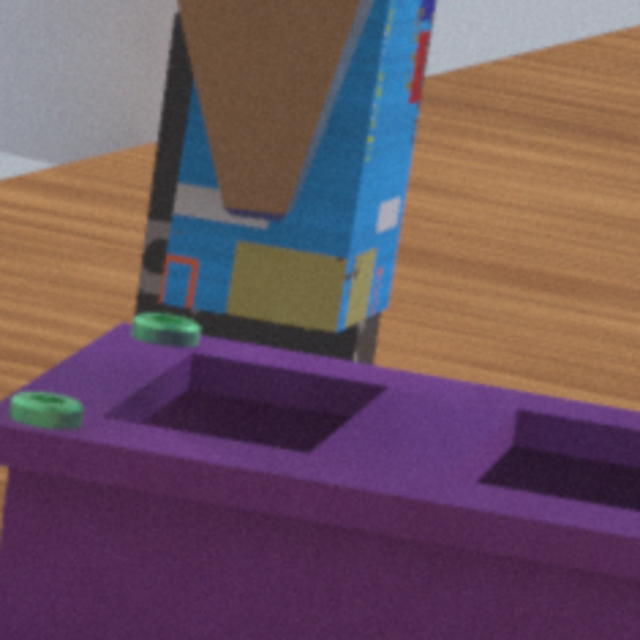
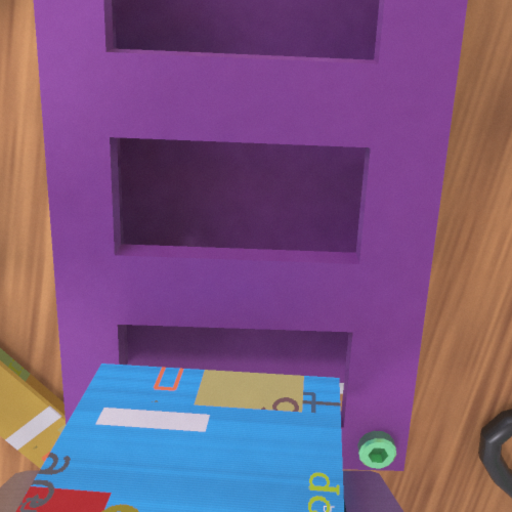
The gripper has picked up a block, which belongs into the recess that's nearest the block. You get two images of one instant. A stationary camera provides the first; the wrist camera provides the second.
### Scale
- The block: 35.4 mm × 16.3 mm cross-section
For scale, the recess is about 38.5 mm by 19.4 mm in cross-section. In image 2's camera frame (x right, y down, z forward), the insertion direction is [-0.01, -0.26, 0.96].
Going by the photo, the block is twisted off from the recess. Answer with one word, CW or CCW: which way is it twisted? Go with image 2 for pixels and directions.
CCW
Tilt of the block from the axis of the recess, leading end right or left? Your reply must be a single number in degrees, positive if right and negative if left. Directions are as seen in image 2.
5
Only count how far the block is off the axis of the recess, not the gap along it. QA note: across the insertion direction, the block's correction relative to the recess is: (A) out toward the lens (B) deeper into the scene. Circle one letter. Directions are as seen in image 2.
B
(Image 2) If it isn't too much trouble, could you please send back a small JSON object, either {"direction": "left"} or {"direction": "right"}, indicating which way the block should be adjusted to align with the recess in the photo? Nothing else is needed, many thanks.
{"direction": "right"}
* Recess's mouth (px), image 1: (248, 401)
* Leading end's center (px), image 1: (276, 305)
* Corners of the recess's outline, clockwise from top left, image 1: (100, 417), (192, 352), (389, 386), (309, 453)
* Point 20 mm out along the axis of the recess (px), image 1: (278, 189)
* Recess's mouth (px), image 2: (234, 377)
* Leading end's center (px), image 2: (220, 415)
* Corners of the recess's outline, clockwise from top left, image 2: (117, 324), (352, 332), (343, 427), (121, 421)
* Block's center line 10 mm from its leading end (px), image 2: (205, 475)
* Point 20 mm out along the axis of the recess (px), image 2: (222, 489)
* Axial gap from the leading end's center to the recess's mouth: 9.0 mm
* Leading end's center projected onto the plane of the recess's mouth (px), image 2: (225, 372)
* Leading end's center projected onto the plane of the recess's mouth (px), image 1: (263, 400)
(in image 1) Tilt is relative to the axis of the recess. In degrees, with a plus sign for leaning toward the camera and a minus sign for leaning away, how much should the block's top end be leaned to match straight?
+5°
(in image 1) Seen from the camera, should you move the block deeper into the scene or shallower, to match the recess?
Shallower
